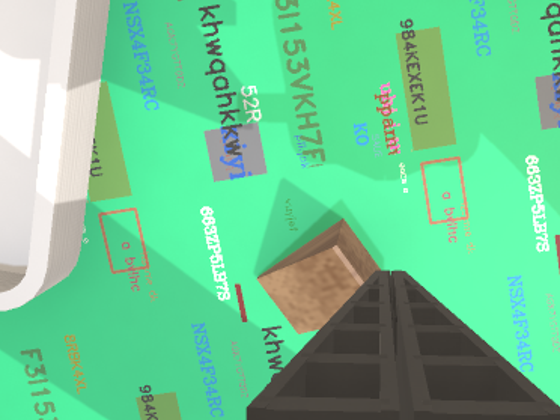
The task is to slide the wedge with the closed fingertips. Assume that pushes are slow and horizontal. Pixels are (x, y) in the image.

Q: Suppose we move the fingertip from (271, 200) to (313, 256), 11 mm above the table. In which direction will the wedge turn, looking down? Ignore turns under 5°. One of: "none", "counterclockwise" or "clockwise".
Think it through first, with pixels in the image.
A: In the image, it goes mostly down.
The center of mass is at (330, 278).
The push's line passes through the center of mass.
Pushing down, through the center of mass, slides it with almost no turn.
Answer: none
